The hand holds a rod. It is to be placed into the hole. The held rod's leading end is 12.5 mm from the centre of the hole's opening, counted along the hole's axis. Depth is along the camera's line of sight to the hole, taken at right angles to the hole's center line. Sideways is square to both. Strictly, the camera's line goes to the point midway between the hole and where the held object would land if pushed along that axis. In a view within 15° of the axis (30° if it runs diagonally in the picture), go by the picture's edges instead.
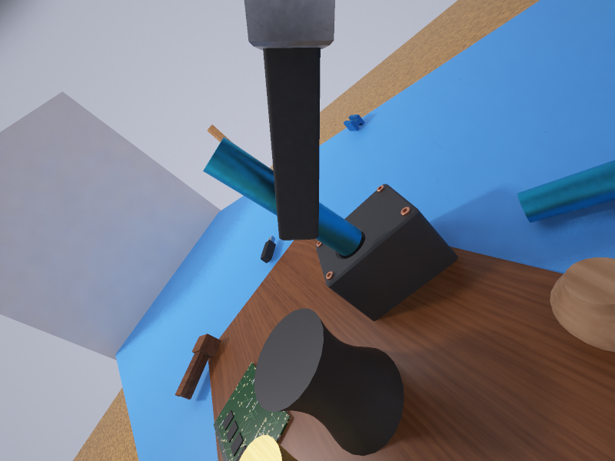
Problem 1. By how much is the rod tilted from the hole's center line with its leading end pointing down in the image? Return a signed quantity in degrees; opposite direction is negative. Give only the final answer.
-8
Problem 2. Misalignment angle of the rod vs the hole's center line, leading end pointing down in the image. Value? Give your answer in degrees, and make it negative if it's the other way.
-8
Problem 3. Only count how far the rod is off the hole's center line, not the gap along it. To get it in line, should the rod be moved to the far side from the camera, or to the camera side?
To the far side from the camera, 18.5 mm.
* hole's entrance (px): (350, 243)
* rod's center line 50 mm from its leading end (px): (276, 194)
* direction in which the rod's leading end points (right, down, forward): [0.77, 0.47, 0.42]
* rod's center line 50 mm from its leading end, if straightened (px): (285, 183)
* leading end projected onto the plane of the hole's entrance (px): (363, 254)
